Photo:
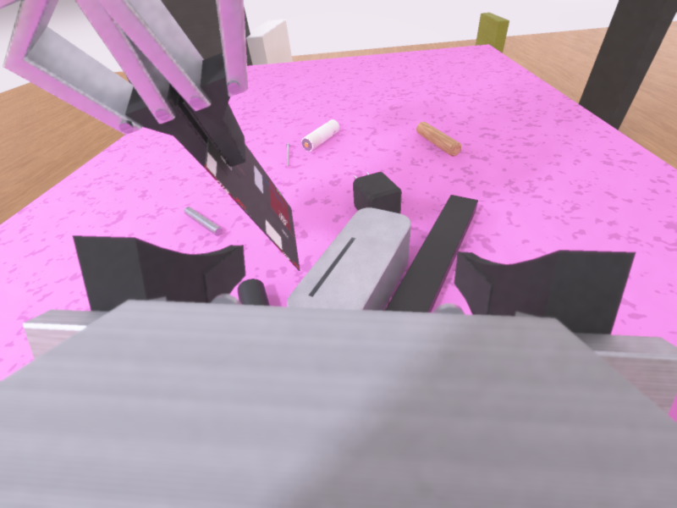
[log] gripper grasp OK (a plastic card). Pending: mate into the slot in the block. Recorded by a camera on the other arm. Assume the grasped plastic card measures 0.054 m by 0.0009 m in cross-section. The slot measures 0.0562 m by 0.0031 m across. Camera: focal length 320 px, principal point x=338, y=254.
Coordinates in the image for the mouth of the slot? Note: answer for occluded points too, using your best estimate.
x=334, y=264
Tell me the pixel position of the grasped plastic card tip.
x=295, y=237
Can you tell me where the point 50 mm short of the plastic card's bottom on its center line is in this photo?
x=253, y=185
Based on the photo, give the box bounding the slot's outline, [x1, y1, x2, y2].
[308, 237, 356, 297]
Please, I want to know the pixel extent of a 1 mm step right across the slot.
1.6
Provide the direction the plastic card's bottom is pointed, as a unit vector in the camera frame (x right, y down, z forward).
[0.33, 0.51, 0.79]
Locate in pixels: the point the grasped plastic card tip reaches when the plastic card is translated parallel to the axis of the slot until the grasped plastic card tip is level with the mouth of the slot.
x=297, y=246
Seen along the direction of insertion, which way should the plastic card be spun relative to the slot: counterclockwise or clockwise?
It should be spun clockwise.
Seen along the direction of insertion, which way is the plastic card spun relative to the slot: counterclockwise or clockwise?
It's spun counterclockwise.
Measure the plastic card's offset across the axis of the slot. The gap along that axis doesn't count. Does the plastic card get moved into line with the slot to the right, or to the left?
right
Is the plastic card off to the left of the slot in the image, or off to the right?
It's off to the left.
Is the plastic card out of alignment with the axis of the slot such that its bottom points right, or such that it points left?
Right
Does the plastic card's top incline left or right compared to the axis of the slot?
Left
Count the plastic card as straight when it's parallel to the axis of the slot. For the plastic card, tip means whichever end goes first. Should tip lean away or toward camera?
toward
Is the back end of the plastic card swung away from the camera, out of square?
No
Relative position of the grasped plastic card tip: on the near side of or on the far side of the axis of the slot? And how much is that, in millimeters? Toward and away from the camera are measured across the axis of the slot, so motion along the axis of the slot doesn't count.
Far side, 23.3 mm
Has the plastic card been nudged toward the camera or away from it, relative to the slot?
Away from it
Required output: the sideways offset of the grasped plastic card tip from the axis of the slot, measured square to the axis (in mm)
31.6 mm
